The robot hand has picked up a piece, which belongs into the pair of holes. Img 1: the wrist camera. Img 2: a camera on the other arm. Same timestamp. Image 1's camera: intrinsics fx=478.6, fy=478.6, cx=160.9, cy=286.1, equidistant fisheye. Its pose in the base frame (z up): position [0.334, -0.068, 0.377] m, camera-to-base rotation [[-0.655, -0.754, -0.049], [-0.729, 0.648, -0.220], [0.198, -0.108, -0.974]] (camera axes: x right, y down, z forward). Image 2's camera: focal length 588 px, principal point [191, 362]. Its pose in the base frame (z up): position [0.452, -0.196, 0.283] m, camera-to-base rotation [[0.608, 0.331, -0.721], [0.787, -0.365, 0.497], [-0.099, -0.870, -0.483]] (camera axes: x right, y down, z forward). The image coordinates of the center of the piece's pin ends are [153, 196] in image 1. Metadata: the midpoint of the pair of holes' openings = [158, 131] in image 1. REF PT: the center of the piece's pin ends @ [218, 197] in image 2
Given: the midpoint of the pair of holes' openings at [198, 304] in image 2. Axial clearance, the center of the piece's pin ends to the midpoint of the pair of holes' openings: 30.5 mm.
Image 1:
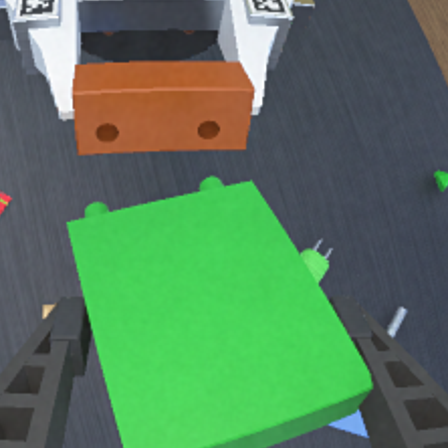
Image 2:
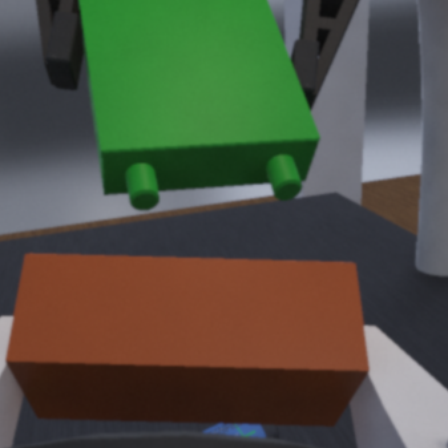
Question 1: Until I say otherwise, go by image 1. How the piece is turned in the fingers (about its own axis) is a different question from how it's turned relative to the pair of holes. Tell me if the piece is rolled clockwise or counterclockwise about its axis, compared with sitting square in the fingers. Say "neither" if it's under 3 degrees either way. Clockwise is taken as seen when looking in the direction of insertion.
neither
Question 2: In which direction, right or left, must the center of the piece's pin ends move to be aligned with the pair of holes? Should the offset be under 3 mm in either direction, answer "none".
Right
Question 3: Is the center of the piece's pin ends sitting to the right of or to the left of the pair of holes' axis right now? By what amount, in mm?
Left, 4.3 mm
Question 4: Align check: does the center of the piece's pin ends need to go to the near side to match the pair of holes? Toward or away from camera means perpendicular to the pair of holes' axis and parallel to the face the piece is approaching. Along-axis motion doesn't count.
Yes
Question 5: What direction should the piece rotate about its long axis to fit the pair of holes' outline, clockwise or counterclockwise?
Clockwise
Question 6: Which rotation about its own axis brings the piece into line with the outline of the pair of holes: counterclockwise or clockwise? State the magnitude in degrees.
Clockwise, 3.8 degrees
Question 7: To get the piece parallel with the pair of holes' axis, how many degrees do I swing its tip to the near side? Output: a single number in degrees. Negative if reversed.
-1.7
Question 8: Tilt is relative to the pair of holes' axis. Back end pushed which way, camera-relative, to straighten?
Toward the camera.
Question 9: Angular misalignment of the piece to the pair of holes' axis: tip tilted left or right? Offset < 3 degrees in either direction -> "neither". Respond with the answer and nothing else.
Left
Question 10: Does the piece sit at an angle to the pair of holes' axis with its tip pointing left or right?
Left
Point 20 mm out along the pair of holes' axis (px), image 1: [164, 166]
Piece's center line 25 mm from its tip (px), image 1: [181, 260]
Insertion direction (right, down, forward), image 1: [-0.10, -0.77, 0.63]
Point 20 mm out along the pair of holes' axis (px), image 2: [200, 225]
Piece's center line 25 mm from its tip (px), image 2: [198, 120]
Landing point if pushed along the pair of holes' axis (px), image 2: [218, 311]
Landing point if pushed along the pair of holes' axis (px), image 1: [145, 137]
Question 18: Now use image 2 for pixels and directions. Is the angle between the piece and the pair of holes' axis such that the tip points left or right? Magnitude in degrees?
Right, 11.1 degrees
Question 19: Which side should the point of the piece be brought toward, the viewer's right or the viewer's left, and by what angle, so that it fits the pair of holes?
The viewer's left, 11.1°
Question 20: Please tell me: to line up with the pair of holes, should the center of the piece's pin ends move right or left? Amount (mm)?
Left, 3.9 mm
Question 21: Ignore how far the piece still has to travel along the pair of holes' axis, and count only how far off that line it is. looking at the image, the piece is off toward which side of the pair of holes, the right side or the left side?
the right side
